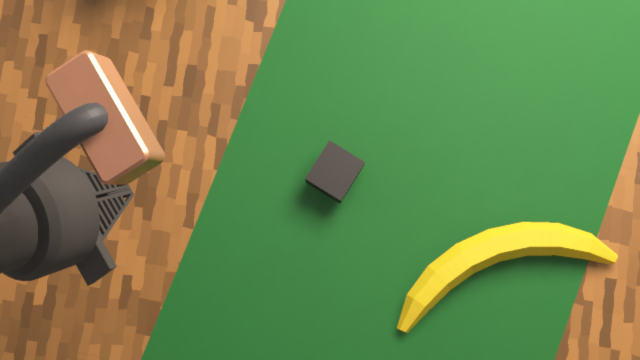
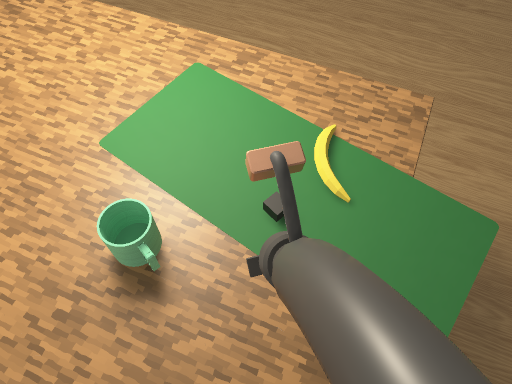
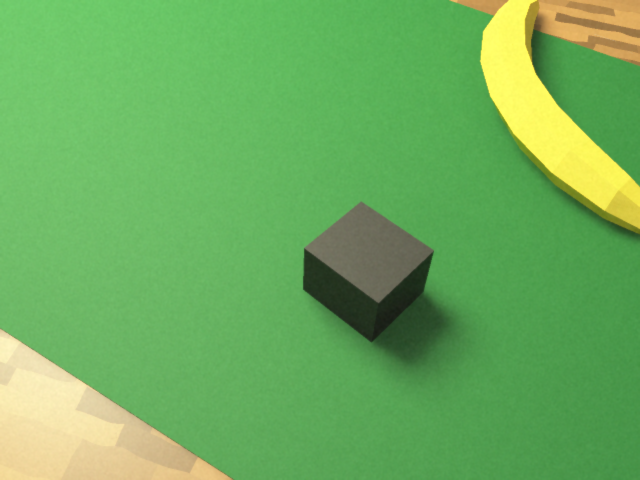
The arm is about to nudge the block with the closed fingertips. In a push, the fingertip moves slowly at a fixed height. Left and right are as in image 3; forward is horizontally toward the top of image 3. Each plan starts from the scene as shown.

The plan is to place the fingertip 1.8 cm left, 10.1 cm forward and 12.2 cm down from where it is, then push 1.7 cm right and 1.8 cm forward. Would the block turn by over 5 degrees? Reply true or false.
true

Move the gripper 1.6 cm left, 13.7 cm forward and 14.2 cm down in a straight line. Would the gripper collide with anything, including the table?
Yes

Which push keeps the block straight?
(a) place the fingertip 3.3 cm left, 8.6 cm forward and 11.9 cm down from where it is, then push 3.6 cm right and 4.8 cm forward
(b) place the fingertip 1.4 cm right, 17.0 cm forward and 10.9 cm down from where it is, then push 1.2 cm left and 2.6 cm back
(b)

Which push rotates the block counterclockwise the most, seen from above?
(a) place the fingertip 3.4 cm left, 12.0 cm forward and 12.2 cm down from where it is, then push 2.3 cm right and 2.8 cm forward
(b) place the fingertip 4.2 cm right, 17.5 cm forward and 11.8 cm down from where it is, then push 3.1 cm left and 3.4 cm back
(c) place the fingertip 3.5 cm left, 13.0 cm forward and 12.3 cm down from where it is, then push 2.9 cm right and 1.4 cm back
(c)
